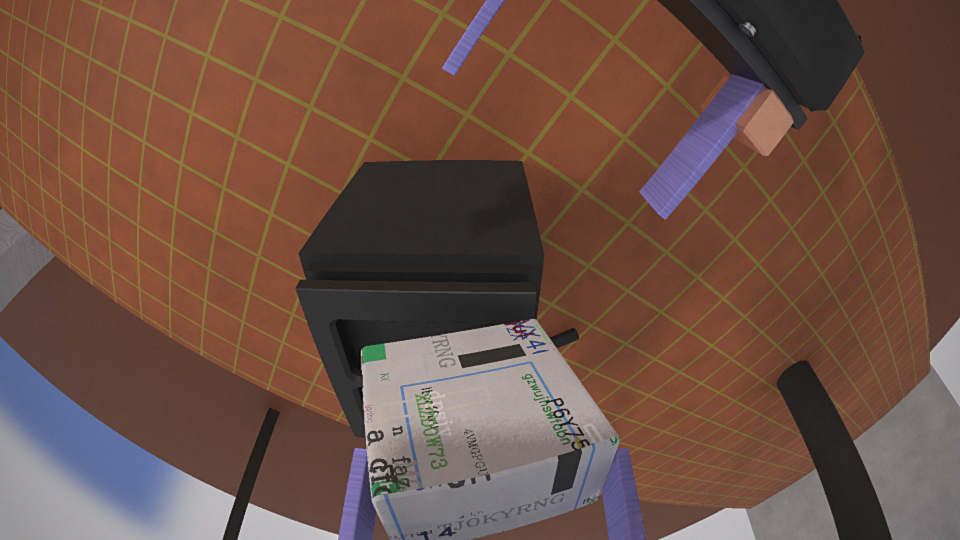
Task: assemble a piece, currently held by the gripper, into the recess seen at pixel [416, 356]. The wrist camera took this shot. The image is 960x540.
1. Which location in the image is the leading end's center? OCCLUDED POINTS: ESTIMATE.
[454, 368]
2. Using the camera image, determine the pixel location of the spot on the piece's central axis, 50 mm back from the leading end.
[498, 491]
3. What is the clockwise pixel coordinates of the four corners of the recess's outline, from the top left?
[332, 322], [496, 327], [493, 384], [351, 379]
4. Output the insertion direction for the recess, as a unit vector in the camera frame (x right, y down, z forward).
[0.00, -0.57, 0.82]
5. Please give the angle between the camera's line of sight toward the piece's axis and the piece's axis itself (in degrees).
42°
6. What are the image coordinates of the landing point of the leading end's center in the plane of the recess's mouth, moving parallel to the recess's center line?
[456, 341]
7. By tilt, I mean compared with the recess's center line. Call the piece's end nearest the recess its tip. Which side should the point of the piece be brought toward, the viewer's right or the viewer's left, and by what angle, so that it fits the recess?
The viewer's right, 14°
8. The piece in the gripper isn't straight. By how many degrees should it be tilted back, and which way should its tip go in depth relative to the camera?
12°, tip toward the camera
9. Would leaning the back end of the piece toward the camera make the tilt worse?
Yes
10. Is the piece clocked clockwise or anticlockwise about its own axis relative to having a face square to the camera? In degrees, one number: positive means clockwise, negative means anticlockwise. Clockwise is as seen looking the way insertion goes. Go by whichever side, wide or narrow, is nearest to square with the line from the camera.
+11
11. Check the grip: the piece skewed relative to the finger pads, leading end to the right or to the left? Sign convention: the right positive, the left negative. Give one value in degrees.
-16
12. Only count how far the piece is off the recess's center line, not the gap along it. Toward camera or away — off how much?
11.5 mm toward the camera.
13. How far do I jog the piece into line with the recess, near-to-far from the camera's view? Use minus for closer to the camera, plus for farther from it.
+11.5 mm
